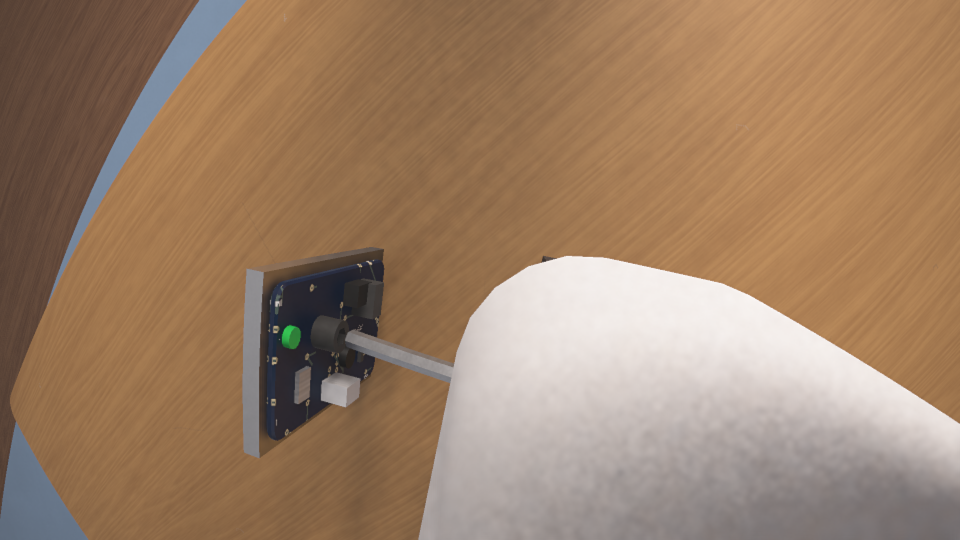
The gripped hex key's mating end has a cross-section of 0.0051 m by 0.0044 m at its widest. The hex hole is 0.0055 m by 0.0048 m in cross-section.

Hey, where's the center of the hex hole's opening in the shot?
(341, 337)
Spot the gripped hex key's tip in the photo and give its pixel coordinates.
(348, 337)
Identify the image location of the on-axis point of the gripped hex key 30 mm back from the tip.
(449, 372)
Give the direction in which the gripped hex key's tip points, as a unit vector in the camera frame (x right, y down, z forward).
[-0.93, -0.25, 0.25]
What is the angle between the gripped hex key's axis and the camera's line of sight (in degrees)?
64°
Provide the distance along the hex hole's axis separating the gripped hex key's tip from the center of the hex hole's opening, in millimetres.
2.0 mm
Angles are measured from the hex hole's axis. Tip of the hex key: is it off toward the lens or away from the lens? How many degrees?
Away from the lens, 3°
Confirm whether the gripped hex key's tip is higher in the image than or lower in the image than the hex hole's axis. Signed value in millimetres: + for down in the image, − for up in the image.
-0.3
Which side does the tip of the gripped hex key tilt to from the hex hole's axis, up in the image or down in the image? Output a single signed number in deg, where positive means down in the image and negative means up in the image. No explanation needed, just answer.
-6
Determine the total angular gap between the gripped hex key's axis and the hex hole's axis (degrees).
6°
